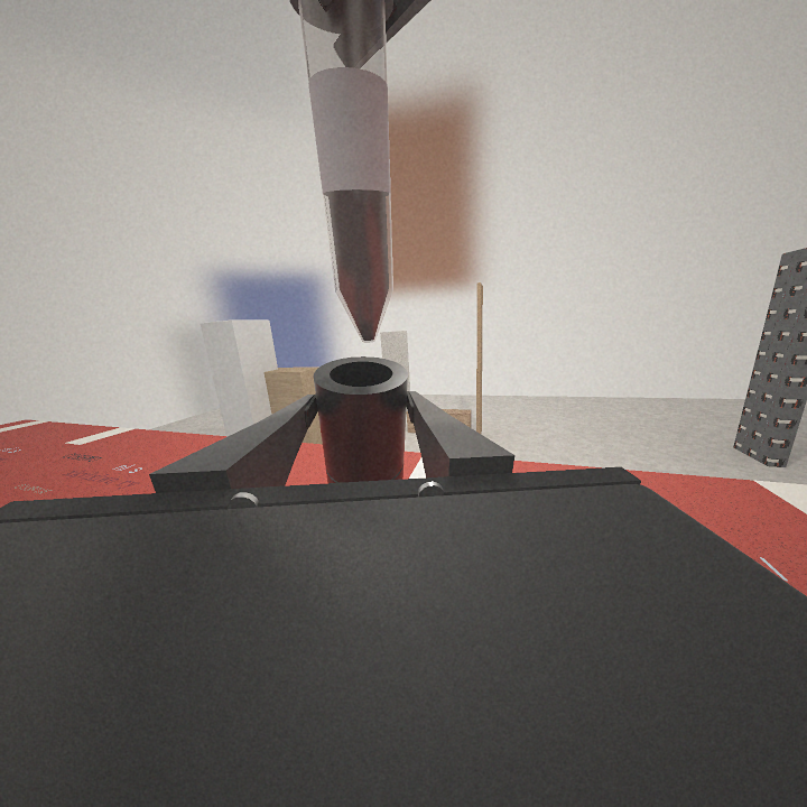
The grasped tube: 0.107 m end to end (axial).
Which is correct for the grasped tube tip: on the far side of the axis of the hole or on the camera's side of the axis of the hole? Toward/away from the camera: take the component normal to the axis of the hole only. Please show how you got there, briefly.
Tip at [368, 340], hole at [361, 372]
Gap along the axis ≈ 11.8 mm
Pushed straight in, it lands at [369, 365]
Its miss has a component of 7.3 px away from the camera
Scale that way ≈ 0.86 px/mm
Offset = 7.3 / 0.86 = 8.5 mm
Answer: far side

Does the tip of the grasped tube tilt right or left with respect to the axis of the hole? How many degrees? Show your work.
Tip at [368, 340]
50 mm back along its center line: [357, 204]
If it were straight, that would be at [364, 204]
The difference has a component of 7.0 px left
At about 2.83 px/mm, that's 7.0 / 2.83 = 2.5 mm
Its tail end leans asin(2.5 / 50) = 3° that way, so its tip points right
Answer: 3 degrees right

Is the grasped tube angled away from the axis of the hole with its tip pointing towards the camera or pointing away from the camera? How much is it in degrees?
0 degrees
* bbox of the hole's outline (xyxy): [329, 361, 392, 386]
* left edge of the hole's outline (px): [329, 373]
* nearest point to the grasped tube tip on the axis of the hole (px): [360, 346]
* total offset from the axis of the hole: 9.2 mm
